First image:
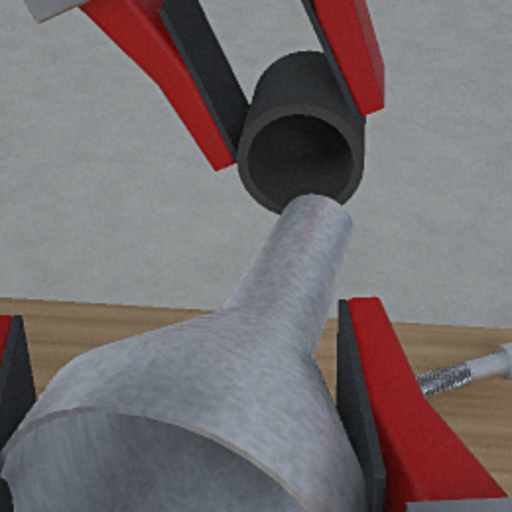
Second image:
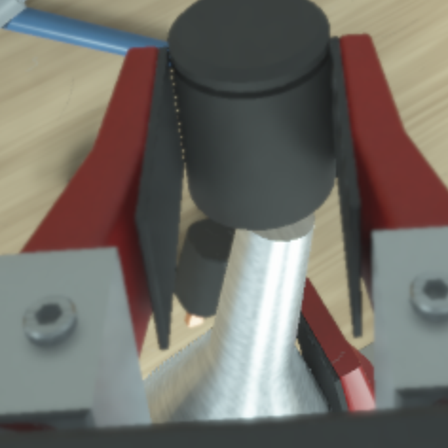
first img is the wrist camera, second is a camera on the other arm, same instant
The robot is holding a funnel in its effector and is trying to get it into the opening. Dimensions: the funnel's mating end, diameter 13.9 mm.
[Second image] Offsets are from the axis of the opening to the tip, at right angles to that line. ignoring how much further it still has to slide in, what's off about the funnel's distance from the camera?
it's too far
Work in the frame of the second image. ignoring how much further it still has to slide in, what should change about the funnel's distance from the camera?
make it closer
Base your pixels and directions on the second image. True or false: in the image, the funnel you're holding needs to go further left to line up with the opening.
True
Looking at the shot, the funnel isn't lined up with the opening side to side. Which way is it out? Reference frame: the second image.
Right
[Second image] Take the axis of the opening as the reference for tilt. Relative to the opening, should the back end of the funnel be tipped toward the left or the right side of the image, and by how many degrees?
Toward the right side, 12 degrees
